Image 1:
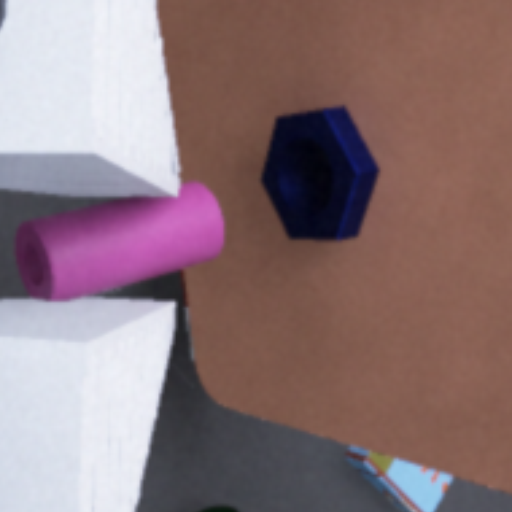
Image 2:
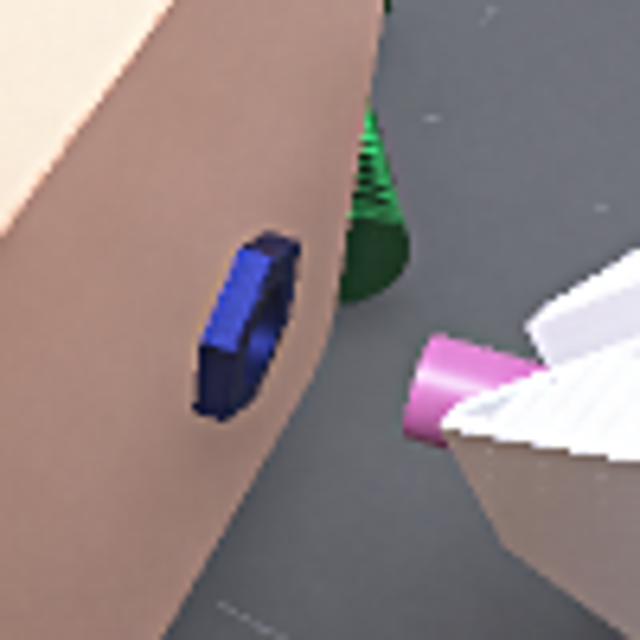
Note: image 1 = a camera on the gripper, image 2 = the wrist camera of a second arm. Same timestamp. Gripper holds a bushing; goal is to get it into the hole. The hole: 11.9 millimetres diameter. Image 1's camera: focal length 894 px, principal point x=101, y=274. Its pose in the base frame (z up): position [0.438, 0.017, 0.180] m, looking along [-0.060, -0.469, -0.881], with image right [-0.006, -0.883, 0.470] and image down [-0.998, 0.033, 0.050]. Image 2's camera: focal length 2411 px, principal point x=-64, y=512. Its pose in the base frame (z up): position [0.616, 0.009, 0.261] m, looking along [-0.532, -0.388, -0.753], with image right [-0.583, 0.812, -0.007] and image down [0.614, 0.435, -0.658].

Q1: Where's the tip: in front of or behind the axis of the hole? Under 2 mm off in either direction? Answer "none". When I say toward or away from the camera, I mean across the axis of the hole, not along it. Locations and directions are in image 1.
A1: behind
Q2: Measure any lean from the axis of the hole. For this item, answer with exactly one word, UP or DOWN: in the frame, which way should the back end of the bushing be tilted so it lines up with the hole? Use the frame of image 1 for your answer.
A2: UP
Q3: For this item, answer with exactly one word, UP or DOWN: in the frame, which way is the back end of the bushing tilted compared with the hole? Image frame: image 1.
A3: DOWN
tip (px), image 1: x=198, y=221
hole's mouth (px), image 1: x=304, y=177
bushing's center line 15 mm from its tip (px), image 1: x=109, y=245
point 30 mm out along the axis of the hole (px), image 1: x=129, y=206
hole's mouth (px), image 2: x=264, y=332
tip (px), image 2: x=418, y=385
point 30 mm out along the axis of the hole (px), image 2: x=532, y=424
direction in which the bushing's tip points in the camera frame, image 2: [-0.92, -0.30, 0.27]
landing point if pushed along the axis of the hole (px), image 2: x=275, y=336
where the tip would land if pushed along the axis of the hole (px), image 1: x=289, y=205
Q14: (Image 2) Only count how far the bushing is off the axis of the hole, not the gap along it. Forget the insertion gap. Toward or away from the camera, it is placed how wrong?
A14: Too far away from the camera
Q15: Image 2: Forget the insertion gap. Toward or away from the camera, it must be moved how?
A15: Toward the camera
